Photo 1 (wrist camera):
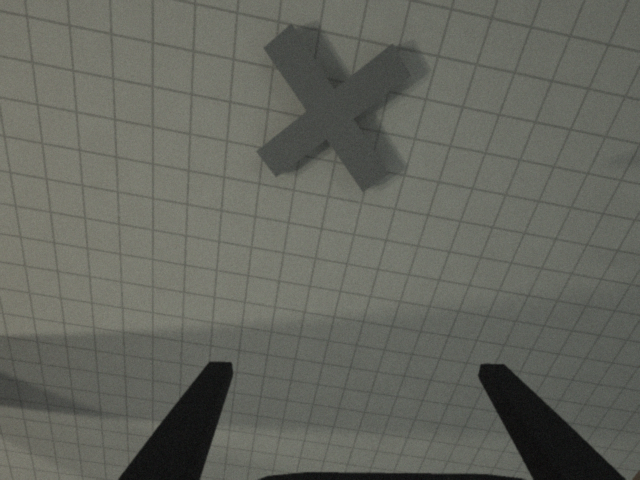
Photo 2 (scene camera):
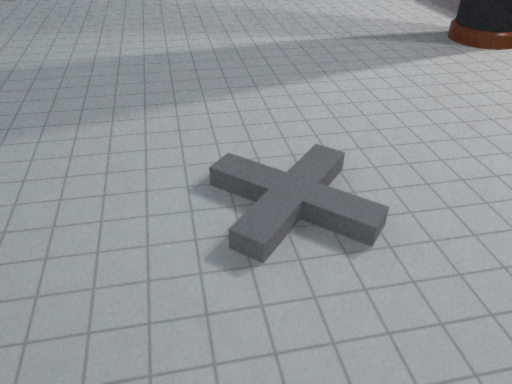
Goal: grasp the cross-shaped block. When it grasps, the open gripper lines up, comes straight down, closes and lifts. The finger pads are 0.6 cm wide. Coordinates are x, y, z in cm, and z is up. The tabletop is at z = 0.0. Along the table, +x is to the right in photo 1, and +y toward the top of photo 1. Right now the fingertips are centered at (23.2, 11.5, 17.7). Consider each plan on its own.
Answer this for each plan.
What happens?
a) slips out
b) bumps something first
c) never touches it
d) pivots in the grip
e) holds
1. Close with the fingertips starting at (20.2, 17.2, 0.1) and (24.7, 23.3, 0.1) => b
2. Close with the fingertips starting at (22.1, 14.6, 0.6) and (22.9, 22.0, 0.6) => e
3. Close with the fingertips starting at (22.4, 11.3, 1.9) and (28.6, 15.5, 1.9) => c
